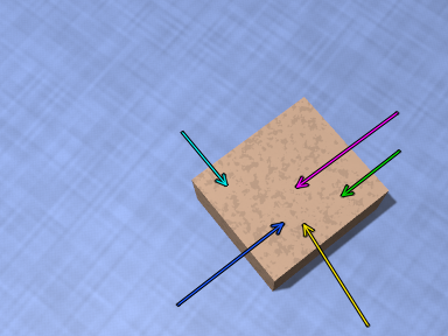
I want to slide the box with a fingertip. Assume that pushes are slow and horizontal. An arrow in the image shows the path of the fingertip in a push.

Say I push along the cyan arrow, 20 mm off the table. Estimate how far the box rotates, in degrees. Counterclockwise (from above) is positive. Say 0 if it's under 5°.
15
